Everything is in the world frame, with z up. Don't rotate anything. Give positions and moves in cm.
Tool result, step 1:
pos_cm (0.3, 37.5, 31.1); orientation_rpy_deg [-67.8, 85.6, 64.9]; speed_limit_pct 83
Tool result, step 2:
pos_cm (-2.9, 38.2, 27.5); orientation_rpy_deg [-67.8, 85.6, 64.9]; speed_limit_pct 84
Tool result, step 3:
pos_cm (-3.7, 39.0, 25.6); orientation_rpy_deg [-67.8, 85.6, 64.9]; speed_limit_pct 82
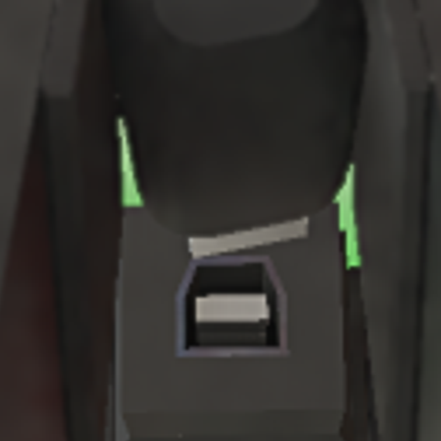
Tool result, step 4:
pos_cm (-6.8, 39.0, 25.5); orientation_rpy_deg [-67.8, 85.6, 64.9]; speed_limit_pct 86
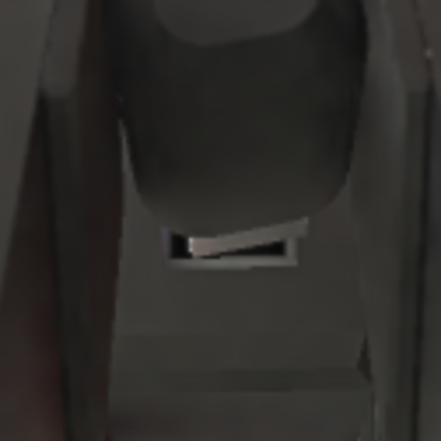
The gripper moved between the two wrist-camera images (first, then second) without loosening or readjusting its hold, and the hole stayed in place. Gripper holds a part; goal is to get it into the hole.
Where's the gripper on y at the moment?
39.0 cm
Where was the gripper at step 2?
(-2.9, 38.2, 27.5)
